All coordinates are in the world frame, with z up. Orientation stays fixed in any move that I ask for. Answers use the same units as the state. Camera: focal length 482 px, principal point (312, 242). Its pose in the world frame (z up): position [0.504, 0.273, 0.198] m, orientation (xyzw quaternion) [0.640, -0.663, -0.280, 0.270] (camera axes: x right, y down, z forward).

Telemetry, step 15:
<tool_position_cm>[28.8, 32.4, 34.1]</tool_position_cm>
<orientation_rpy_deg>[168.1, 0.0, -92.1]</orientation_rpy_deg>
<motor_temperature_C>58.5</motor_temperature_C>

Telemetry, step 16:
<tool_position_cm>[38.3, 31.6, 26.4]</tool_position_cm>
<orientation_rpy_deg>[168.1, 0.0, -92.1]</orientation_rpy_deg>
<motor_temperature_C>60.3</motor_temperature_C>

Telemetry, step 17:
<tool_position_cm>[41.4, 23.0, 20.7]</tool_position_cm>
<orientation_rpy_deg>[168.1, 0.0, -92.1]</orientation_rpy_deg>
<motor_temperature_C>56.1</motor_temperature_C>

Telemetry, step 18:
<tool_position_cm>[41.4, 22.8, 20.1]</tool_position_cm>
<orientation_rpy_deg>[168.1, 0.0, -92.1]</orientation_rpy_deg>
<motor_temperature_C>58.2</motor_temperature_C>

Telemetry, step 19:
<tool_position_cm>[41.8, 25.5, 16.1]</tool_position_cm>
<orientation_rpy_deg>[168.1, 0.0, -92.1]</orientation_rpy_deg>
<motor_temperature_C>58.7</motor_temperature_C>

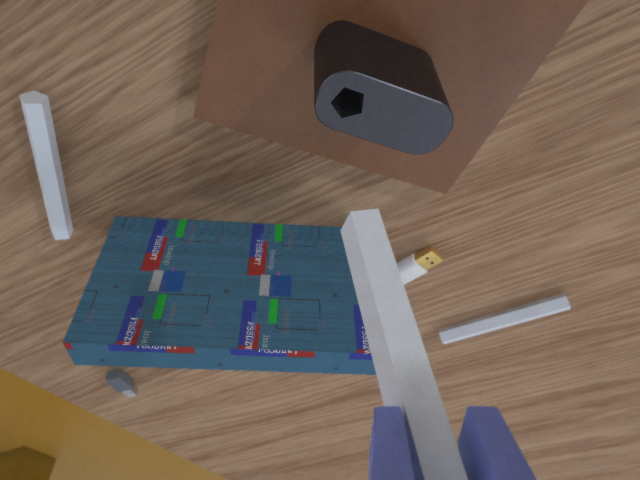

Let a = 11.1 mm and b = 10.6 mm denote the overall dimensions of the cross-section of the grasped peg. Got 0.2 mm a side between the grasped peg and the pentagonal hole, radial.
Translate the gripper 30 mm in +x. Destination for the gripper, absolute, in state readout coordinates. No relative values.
[44.8, 25.5, 16.1]
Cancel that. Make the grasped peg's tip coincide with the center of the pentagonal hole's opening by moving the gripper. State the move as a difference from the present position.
[-0.1, 0.1, -5.9]
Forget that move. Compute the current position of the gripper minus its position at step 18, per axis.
[0.4, 2.7, -4.0]
